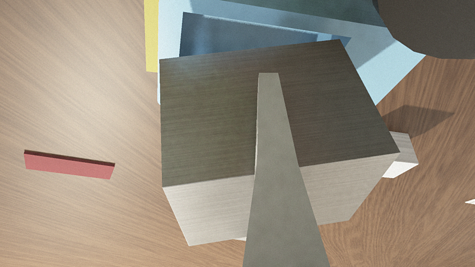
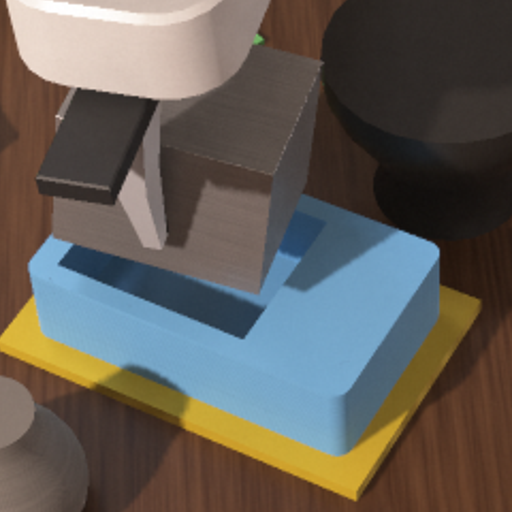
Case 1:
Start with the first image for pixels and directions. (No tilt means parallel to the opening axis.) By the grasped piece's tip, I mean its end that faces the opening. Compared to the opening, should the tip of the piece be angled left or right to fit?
Right.
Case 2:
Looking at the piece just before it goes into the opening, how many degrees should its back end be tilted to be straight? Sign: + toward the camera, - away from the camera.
-4°
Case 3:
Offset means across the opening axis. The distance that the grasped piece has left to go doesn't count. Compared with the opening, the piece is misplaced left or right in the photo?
Left
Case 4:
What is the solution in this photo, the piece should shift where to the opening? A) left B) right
B
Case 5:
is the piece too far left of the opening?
yes
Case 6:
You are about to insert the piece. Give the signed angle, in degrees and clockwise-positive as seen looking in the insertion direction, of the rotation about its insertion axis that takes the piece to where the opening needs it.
+13°
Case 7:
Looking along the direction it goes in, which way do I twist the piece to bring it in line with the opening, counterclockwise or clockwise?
Twist it 13° clockwise.
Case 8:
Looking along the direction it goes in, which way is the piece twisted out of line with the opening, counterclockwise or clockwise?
It's twisted 13° counterclockwise out of line.
